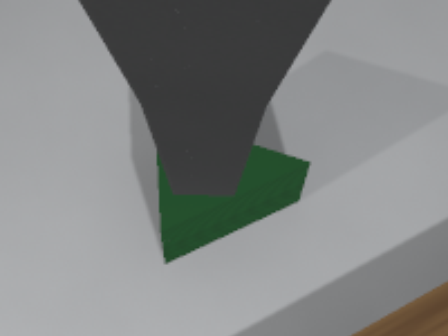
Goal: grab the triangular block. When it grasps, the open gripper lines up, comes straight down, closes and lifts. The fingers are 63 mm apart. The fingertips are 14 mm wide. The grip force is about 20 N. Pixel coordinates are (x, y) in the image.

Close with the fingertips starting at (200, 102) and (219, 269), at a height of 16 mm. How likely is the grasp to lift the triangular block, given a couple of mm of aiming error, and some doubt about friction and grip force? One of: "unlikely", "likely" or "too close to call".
likely
